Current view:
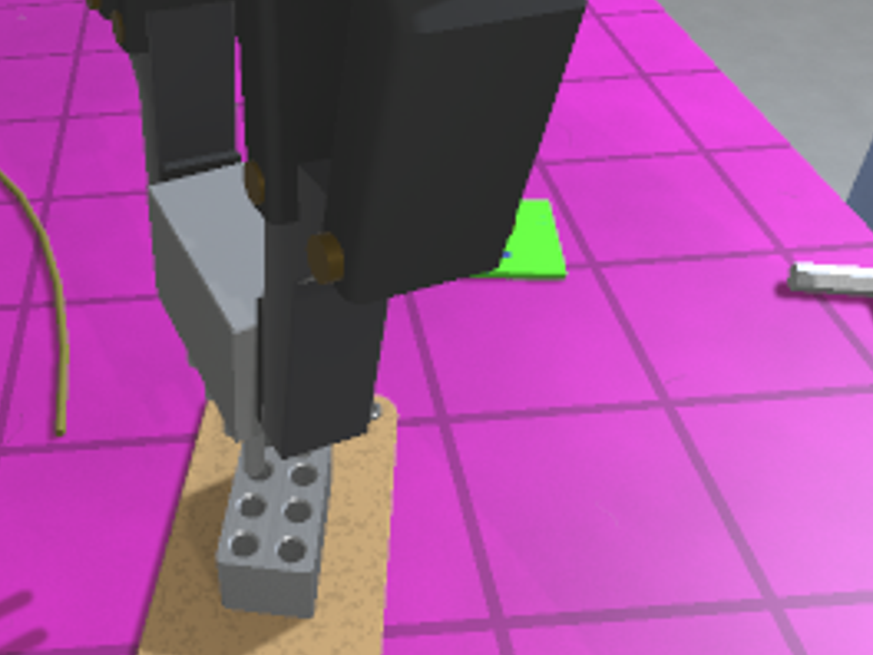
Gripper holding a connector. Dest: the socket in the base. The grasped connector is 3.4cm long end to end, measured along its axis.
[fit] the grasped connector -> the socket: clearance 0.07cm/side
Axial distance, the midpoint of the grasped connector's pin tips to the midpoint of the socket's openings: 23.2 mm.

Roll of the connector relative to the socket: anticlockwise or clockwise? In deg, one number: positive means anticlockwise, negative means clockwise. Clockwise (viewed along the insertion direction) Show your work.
Across its lower end, its midline runs from [215, 414] to [277, 394]
Matched to the socket, that would run from [213, 400] to [279, 408]
So it's rolled about 33° anticlockwise
Final answer: 33

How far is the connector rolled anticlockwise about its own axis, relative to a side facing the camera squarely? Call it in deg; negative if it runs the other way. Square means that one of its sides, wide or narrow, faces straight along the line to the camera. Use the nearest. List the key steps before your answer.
Across its lower end, its midline runs from [215, 414] to [277, 394]
Square to the camera, that would run from [213, 404] to [280, 403]
So it's rolled about 22° anticlockwise
Final answer: 22

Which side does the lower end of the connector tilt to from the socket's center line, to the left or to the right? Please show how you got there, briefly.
Lower end at [246, 404]
30 mm back along its center line: [244, 261]
If it were straight, that would be at [234, 256]
The difference has a component of 9.8 px to the right
At about 7.17 px/mm, that's 9.8 / 7.17 = 1.4 mm
Its back end leans asin(1.4 / 30) = 3° that way, so its lower end points to the left
Final answer: Left

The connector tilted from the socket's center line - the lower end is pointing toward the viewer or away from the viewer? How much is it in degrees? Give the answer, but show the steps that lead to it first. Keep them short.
If it were straight, the connector would be seen about 43° from end-on
It's seen about 41° from end-on
Its back end leans 43 - 41 = 2° toward the viewer, so its lower end points away from the viewer
Final answer: Away, 2 degrees
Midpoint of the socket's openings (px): [277, 489]
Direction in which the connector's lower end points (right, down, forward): [0.01, 0.73, 0.68]
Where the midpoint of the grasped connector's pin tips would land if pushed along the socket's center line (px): [254, 494]
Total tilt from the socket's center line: 4 degrees
